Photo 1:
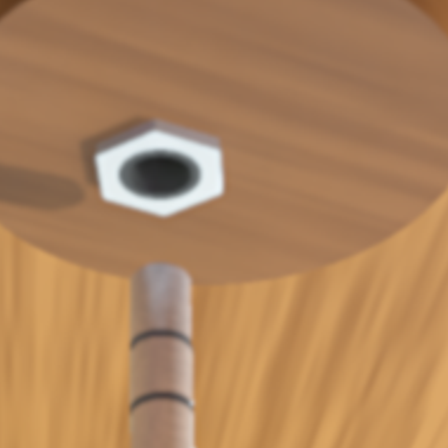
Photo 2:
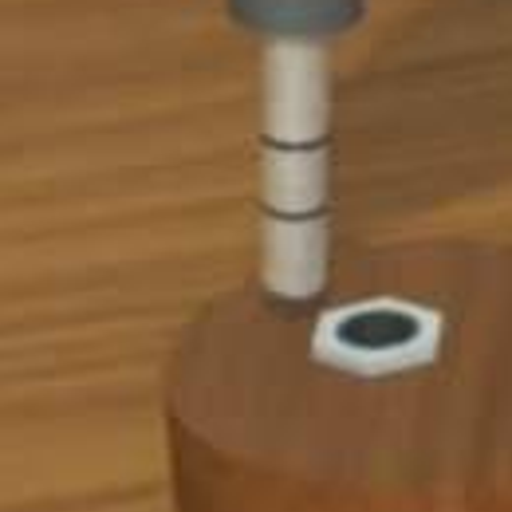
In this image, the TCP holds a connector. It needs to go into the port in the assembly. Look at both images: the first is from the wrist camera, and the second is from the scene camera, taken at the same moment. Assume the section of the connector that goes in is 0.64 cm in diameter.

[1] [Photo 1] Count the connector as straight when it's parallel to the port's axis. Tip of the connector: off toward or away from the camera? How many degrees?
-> Away, 4°
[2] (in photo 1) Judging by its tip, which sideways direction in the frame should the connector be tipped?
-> Right
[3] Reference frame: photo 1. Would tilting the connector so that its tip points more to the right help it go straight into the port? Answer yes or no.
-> yes
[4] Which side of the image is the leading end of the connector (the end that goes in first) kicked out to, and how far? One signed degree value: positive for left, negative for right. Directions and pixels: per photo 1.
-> 2°
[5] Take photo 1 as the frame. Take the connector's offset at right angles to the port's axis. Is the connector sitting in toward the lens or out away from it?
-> out
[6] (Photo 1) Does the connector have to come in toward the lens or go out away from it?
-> in
